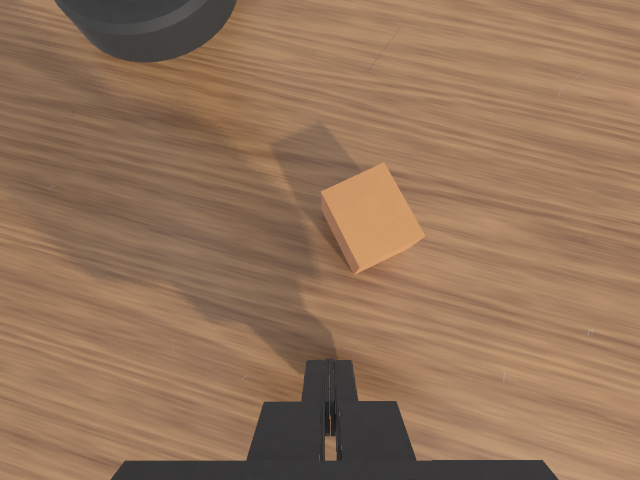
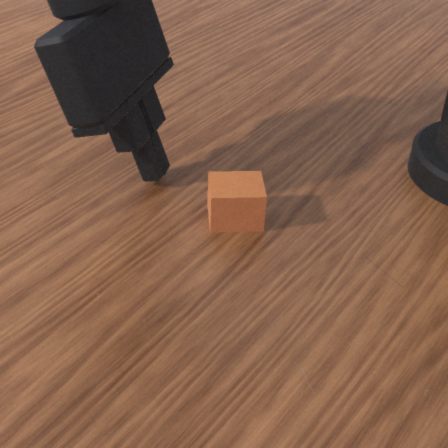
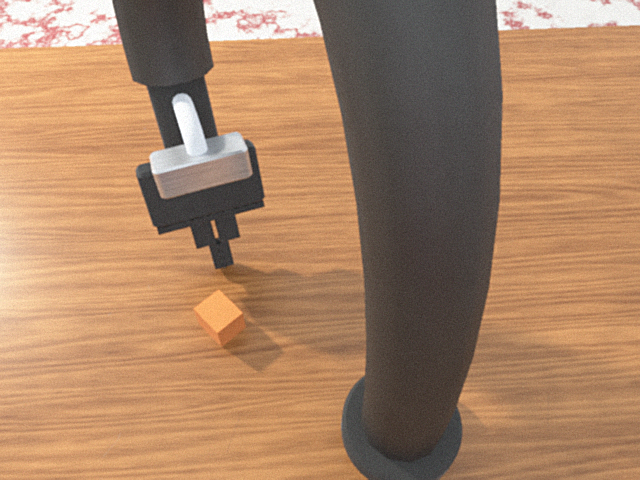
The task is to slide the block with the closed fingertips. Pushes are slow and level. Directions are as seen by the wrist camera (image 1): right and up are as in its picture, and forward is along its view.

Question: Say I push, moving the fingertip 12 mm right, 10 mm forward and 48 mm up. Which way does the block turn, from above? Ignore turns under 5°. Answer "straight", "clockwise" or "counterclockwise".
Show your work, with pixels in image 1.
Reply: The push goes from (329, 372) to (356, 250).
In image 1, it goes mostly up.
The center of mass is at (368, 222). Projected to the push's height, it's at (365, 226).
The push's line passes through the center of mass.
Pushing up, through the center of mass, slides it with almost no turn.
Answer: straight
